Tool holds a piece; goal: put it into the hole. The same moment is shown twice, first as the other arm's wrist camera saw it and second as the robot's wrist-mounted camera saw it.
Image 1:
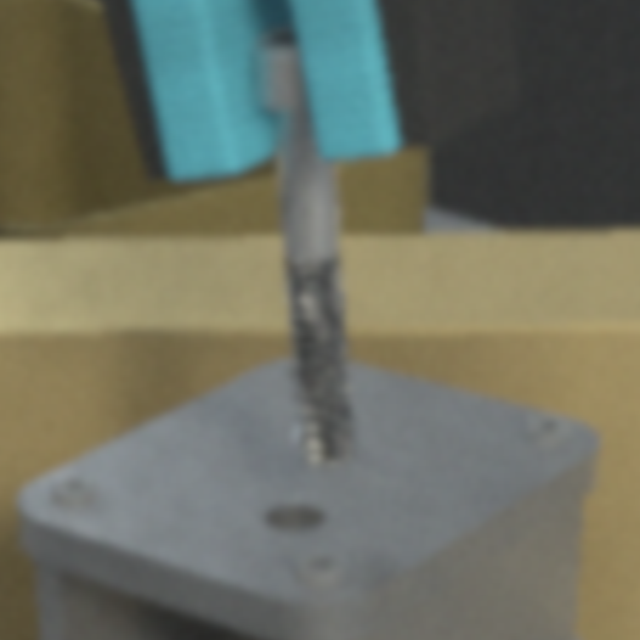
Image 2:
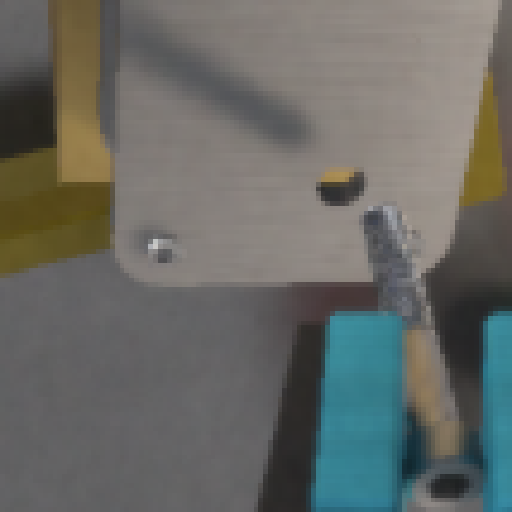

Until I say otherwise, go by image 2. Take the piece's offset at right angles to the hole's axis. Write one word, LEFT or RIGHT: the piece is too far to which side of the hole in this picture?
RIGHT
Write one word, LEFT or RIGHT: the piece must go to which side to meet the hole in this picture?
LEFT
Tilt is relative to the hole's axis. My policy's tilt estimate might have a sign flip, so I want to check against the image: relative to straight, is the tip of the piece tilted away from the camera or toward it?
The tip is tilted toward the camera.
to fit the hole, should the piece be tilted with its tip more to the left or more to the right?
left
